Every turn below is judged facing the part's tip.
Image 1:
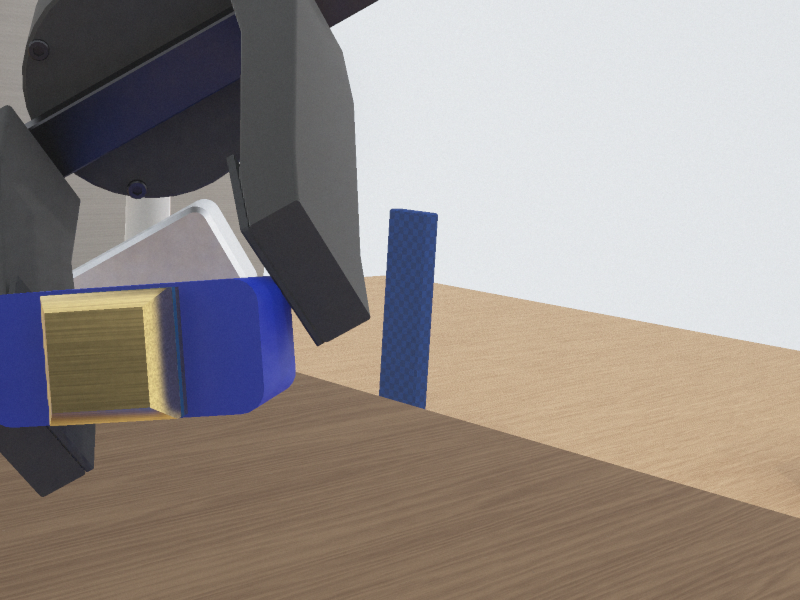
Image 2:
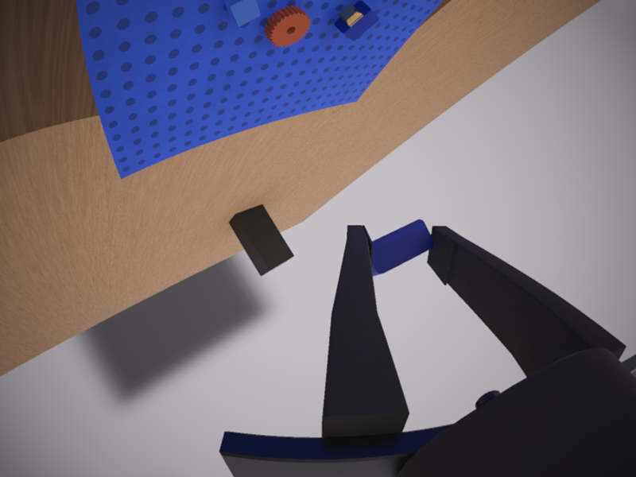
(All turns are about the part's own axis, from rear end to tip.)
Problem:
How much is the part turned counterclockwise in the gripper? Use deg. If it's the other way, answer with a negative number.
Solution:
-24.8
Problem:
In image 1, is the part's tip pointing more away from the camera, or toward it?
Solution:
Toward
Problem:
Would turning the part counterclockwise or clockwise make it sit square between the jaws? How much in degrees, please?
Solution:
Counterclockwise, 24.8°
